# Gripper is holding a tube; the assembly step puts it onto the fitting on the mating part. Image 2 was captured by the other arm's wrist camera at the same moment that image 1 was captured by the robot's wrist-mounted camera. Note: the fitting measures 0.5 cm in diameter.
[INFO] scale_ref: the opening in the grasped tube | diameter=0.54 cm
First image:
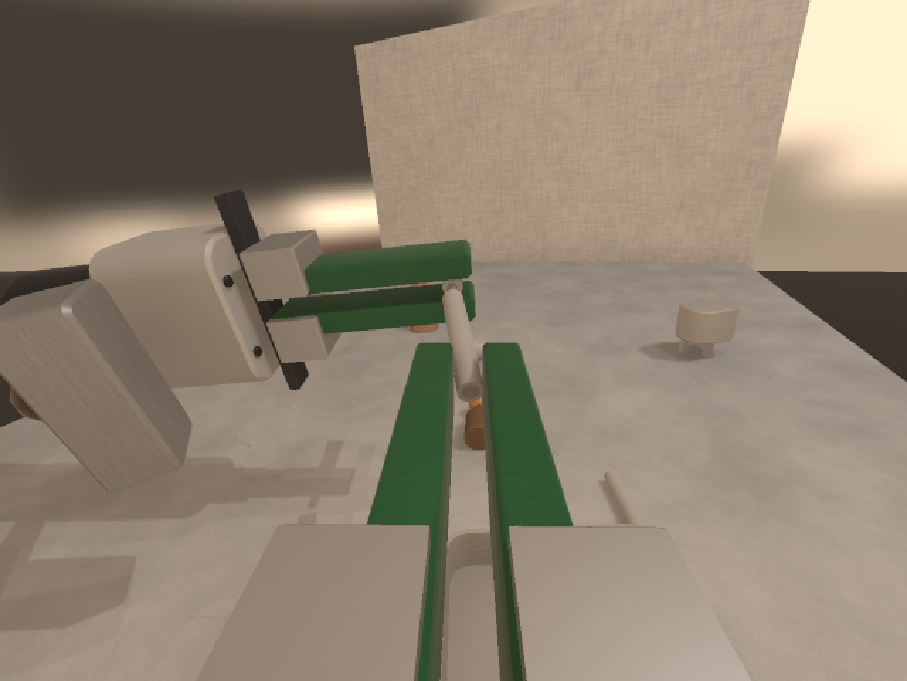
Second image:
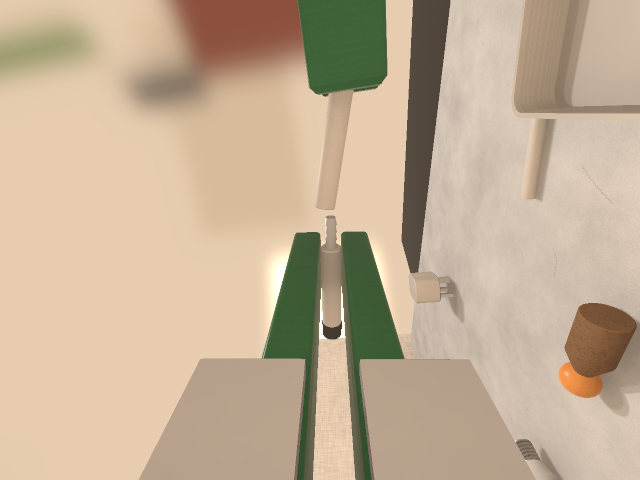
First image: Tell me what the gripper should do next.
Tilt the tube's back end 8° to the left and 8° nearer to the camera, pivoting on its leading end. Shift the tube 2.5 mm further from the camera. Then slide it straight on.
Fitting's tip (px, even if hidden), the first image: (451, 300)
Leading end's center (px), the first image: (452, 298)
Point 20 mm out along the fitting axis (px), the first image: (449, 322)
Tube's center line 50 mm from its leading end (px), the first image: (469, 385)
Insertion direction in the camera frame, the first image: [0.03, -0.49, 0.87]
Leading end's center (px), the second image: (324, 207)
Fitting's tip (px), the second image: (330, 217)
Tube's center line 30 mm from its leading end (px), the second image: (336, 125)
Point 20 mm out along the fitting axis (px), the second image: (329, 165)
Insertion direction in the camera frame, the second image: [0.03, 0.90, 0.43]
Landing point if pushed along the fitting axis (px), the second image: (324, 216)
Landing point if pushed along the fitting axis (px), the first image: (452, 294)
